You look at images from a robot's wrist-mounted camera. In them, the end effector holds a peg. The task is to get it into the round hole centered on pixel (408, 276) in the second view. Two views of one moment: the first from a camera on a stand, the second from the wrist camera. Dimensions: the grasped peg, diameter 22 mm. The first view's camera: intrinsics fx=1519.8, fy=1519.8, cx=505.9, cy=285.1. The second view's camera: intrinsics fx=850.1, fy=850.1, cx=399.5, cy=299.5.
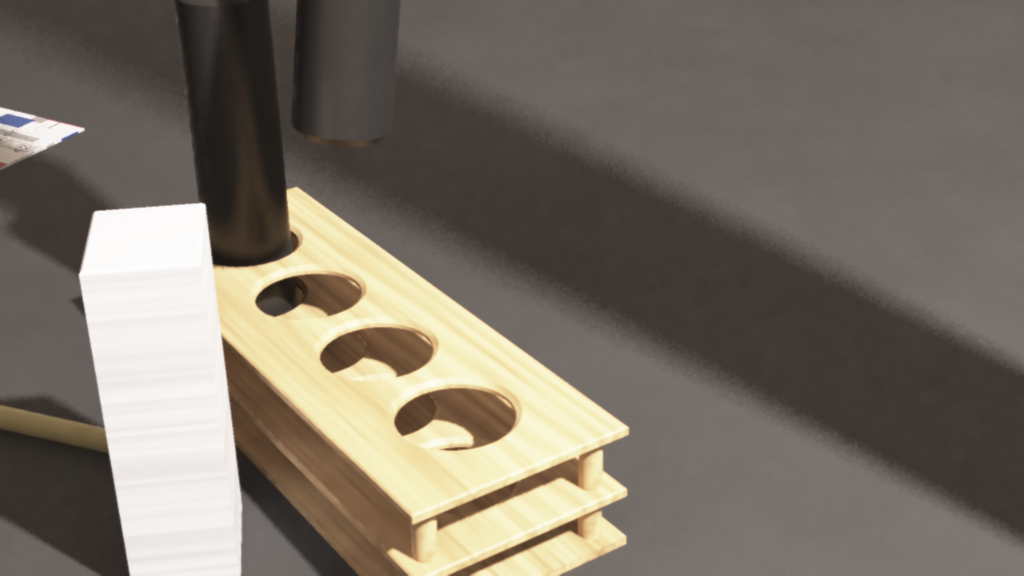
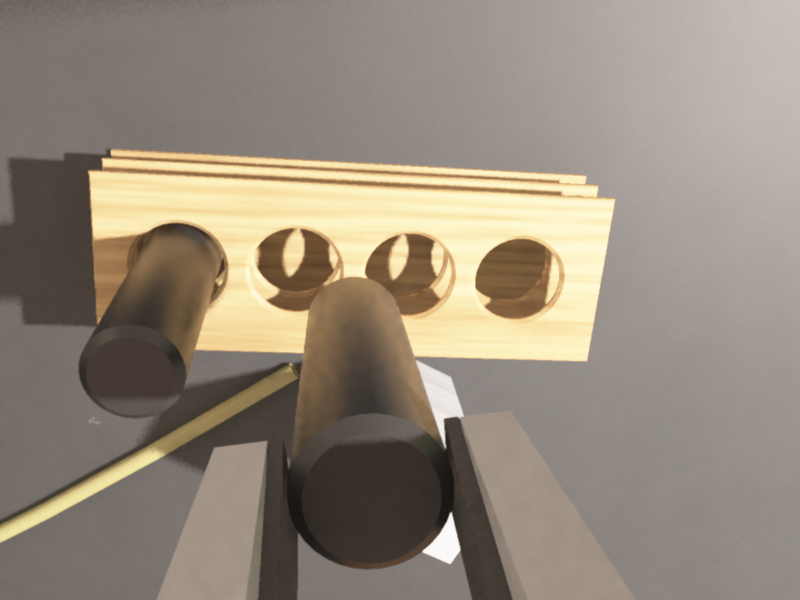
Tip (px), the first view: (341, 134)
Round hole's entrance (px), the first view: (376, 347)
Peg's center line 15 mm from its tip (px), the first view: (344, 68)
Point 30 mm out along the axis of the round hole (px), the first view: (368, 227)
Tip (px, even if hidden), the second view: (353, 320)
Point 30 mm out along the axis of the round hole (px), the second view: (420, 316)
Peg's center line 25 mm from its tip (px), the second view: (356, 348)
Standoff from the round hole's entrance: 44.2 mm
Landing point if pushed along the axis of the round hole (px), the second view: (346, 259)
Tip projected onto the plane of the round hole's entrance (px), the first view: (354, 309)
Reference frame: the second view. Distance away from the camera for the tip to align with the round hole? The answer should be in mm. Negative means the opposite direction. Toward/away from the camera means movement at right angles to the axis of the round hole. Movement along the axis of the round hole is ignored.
9.1
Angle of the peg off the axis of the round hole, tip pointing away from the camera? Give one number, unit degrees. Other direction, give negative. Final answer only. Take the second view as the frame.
9.3
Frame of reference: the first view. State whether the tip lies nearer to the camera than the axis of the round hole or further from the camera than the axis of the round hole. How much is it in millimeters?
18.1 mm further
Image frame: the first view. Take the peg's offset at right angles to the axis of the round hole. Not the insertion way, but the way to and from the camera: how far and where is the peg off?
18.1 mm too far from the camera
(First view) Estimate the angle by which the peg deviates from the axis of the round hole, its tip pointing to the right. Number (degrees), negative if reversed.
-7.2
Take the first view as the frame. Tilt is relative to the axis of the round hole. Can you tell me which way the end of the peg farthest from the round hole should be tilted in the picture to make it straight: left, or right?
Left
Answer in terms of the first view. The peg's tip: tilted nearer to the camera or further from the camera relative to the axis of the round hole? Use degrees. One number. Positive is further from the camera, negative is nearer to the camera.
-5.8
